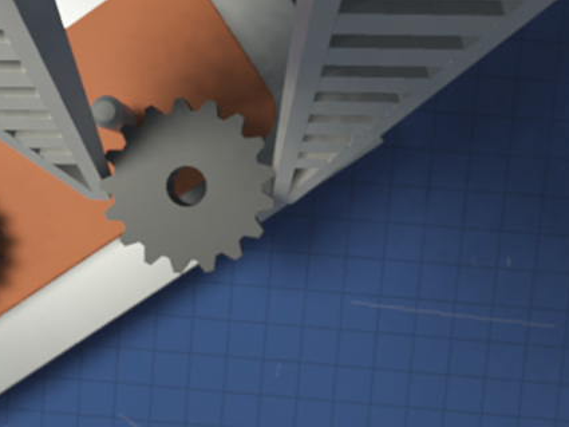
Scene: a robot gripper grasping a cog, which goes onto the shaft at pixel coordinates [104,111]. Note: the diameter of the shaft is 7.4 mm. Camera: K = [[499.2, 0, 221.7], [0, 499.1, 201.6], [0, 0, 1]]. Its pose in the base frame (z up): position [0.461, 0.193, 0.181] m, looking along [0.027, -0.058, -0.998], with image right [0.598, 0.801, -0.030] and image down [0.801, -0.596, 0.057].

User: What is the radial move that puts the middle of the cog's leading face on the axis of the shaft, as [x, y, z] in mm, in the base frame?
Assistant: [-24.7, -6.0, 0.0]
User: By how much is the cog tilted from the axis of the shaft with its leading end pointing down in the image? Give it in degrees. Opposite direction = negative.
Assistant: 0.0
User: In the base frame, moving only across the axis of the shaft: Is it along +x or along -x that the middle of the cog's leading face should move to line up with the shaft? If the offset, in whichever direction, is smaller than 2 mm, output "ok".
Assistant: -x
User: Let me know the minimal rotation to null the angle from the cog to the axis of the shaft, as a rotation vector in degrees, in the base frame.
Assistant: [-2, 1, 0]
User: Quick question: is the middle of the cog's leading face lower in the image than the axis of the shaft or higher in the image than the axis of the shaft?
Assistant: lower
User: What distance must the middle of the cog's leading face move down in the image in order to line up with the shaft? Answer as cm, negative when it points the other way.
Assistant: -1.62
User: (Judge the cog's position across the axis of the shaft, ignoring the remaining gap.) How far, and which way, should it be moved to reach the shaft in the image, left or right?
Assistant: 19.6 mm left
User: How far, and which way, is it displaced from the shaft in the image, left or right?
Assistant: 19.6 mm right
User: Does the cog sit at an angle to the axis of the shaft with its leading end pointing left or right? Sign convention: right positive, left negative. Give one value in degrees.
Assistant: 2.1
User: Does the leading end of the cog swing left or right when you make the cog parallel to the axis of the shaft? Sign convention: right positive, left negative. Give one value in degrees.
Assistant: -2.1
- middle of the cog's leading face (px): (192, 185)
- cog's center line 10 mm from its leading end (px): (186, 186)
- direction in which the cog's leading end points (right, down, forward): [0.07, -0.06, 1.00]
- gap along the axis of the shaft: 0.23 cm
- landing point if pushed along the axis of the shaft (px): (193, 184)
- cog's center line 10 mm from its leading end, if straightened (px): (188, 186)
